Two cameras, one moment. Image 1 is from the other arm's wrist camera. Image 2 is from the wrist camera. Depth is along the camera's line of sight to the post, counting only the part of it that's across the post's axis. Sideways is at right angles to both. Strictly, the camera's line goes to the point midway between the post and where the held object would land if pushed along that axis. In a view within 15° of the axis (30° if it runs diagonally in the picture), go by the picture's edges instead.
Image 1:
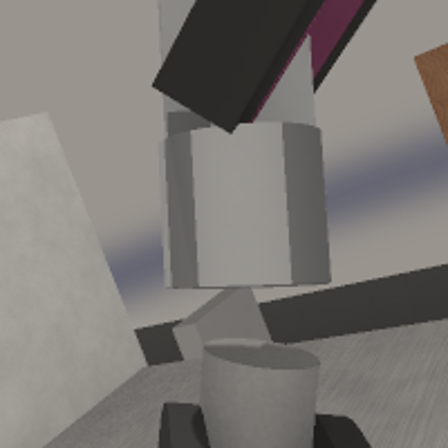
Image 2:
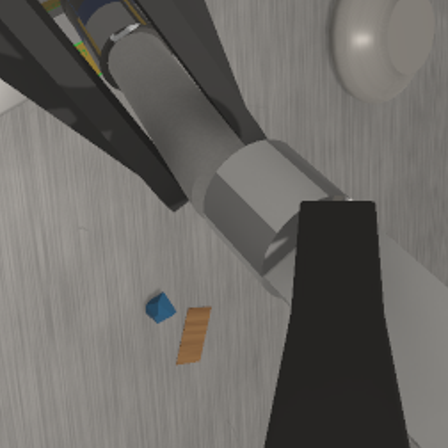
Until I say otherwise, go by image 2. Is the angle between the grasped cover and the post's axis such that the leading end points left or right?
Left

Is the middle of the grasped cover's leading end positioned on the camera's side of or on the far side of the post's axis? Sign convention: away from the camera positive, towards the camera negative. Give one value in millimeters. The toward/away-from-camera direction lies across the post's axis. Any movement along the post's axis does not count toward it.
-4.9

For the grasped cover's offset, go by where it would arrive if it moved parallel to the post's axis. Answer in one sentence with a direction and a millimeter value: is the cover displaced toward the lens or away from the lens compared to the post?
It is displaced 4.9 mm toward the lens.

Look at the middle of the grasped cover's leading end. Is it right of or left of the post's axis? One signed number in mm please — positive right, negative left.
3.5

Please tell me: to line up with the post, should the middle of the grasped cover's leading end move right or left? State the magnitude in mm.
3.5 mm left

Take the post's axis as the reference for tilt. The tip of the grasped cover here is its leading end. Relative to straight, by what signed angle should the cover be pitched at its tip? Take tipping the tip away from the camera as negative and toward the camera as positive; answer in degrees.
-8°

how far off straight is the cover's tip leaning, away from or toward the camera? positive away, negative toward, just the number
-8°

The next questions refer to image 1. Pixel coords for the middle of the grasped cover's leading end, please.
(245,285)

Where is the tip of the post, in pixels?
(260,352)

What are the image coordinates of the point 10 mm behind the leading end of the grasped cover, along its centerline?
(241,207)

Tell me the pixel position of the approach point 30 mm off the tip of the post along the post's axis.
(279,128)

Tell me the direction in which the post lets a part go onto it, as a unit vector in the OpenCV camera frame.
[-0.06, 1.00, 0.08]

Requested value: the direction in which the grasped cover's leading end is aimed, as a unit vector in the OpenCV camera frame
[0.04, 1.00, -0.08]

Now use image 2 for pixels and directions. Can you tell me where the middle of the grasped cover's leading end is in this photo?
(252,188)

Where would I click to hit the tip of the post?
(229,189)

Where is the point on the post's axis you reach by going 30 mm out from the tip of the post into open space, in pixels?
(297,284)

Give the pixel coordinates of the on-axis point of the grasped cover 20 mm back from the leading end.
(318,253)

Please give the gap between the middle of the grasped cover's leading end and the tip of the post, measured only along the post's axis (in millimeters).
9.7

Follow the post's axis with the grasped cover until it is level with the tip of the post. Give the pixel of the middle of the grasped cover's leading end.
(232,161)

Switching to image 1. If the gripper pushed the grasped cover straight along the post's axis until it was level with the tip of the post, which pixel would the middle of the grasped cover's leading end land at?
(239,360)
